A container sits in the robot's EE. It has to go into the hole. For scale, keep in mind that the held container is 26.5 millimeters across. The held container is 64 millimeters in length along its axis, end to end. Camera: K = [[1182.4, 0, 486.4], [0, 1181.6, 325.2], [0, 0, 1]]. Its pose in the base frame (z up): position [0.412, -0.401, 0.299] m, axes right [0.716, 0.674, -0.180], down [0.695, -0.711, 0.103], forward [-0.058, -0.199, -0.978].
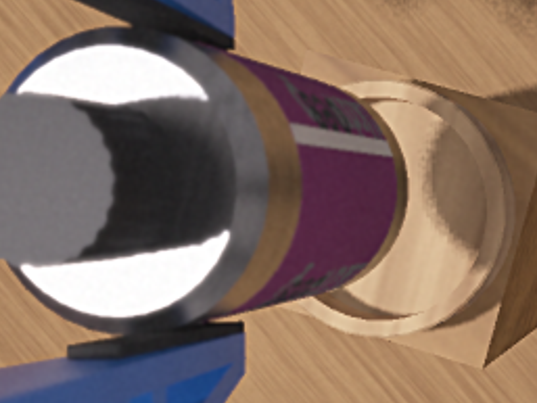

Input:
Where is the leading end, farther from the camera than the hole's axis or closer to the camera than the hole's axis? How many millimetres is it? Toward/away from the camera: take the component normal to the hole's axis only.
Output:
0.0 mm
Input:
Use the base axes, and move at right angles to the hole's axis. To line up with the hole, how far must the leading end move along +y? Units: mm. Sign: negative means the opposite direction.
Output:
-2.1
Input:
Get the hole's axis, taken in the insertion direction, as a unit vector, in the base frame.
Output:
[0.00, 0.00, -1.00]
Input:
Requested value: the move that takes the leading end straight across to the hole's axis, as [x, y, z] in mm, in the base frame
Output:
[2.0, -2.1, 0.0]
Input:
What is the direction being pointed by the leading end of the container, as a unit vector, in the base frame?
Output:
[0.00, 0.00, -1.00]
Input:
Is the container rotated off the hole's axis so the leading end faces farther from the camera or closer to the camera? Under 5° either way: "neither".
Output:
neither
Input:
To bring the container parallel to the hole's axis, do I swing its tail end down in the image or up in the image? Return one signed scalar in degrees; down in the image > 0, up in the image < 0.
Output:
0.0
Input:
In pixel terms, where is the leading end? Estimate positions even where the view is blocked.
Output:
(311, 188)
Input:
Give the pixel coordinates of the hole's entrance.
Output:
(377, 209)
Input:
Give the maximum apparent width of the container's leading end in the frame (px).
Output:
177 px
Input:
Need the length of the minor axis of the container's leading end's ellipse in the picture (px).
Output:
167 px
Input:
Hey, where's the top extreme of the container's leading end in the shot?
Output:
(310, 99)
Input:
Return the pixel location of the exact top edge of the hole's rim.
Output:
(376, 96)
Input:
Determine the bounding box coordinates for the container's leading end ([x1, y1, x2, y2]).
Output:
[228, 100, 396, 276]
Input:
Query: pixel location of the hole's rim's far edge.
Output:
(271, 209)
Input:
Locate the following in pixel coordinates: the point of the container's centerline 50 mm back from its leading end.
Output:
(122, 182)
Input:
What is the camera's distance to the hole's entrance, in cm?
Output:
18.3 cm
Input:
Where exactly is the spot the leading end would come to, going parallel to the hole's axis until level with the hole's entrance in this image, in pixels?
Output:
(377, 190)
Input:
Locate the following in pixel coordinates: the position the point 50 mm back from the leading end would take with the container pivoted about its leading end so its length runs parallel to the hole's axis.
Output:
(122, 182)
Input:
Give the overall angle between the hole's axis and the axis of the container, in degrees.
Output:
0.0°
